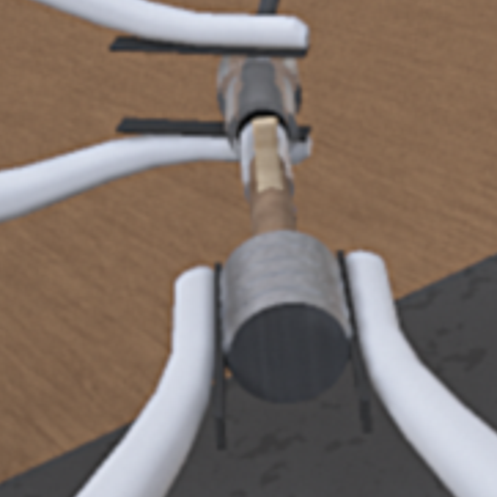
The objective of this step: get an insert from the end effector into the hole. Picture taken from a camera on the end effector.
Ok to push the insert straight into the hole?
Yes. It's lined up and straight, so guide it straight in.
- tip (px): (263, 140)
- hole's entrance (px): (262, 132)
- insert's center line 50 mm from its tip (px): (286, 327)
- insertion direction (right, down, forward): [-0.11, -0.35, 0.93]
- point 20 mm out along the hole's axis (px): (267, 191)
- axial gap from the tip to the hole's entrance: 2.8 mm
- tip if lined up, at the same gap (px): (263, 140)
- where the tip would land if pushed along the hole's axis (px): (262, 132)
